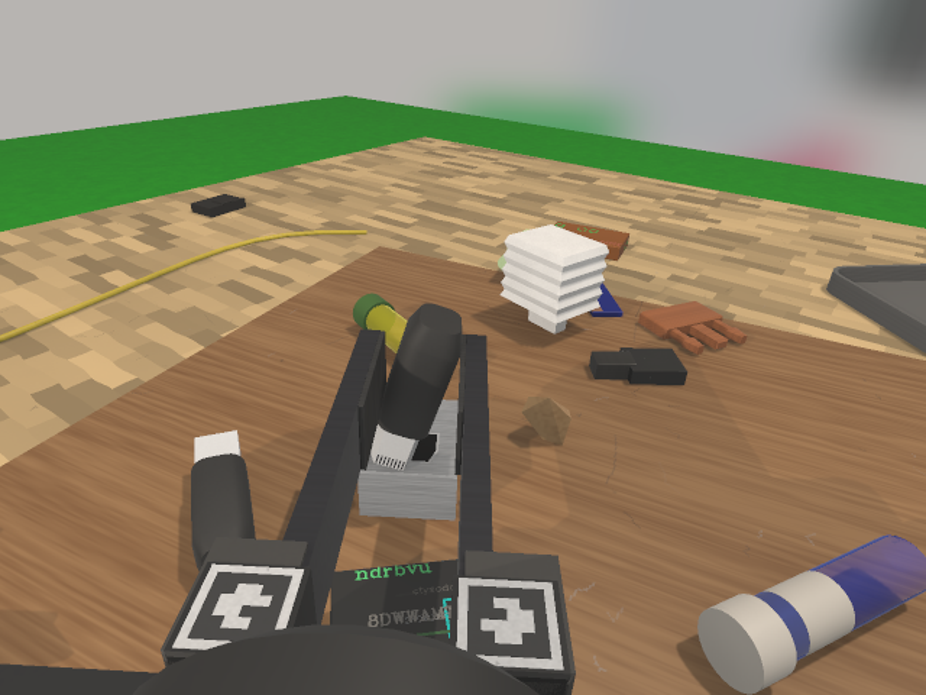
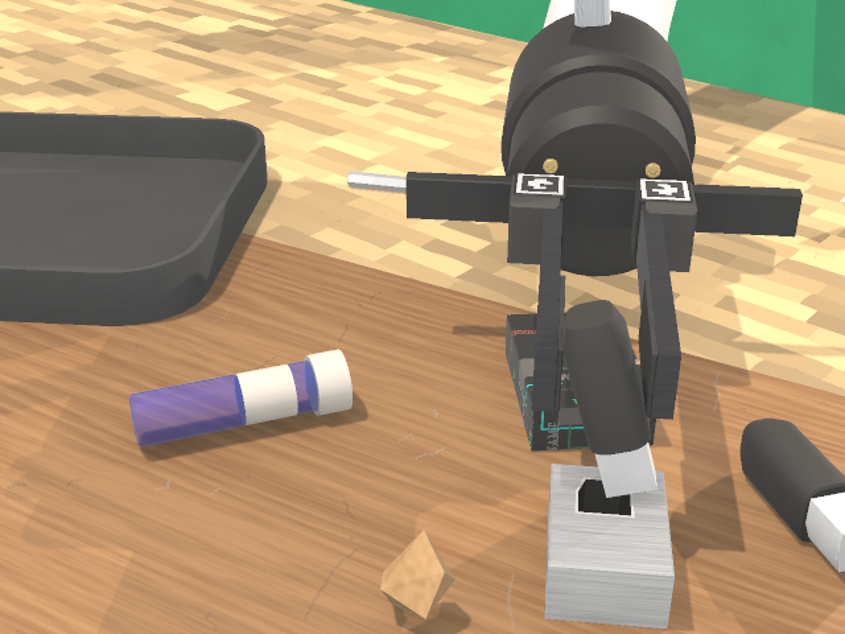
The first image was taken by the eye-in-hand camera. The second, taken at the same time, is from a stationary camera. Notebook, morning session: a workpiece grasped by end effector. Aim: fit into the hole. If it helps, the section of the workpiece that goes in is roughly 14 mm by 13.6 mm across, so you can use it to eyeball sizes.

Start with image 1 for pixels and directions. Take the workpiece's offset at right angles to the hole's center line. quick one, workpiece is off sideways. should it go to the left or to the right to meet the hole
to the right

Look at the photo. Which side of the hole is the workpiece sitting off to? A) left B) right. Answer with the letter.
A

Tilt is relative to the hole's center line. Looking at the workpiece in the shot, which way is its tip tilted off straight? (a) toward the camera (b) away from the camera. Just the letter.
b

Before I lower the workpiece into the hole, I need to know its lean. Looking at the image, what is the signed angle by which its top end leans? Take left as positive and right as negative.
-16°

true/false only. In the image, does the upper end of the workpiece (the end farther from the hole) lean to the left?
false

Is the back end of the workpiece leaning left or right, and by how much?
Right, 16°

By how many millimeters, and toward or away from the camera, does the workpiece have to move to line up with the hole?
5.1 mm away from the camera.
